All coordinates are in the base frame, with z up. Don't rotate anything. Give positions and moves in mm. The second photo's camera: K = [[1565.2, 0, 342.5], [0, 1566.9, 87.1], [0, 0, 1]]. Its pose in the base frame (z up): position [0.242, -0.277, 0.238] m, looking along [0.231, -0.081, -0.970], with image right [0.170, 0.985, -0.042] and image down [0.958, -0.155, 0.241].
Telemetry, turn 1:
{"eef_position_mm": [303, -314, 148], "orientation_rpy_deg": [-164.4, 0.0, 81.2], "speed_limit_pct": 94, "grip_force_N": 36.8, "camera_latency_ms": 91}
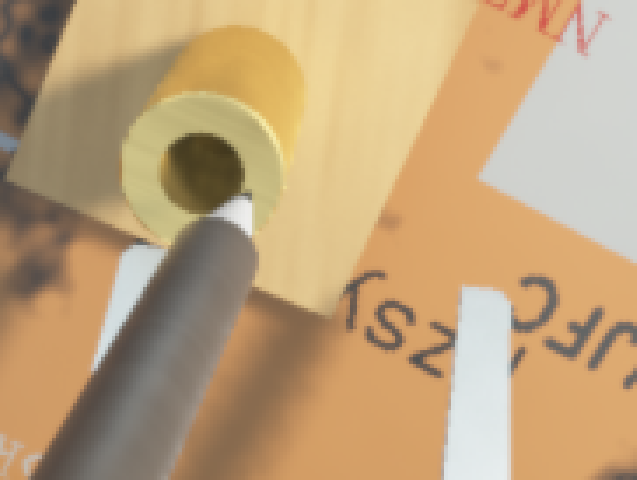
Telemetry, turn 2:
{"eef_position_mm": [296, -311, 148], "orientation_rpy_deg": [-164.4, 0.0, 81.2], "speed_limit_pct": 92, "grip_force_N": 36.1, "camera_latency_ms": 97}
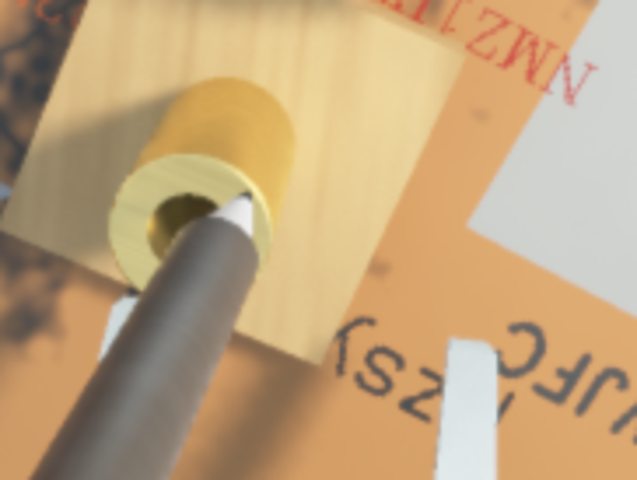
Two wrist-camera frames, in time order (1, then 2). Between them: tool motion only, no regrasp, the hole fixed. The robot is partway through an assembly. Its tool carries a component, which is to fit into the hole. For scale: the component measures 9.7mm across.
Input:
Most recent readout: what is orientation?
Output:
[-164.4, 0.0, 81.2]

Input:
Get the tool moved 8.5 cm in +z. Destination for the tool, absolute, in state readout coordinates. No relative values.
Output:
[296, -311, 233]
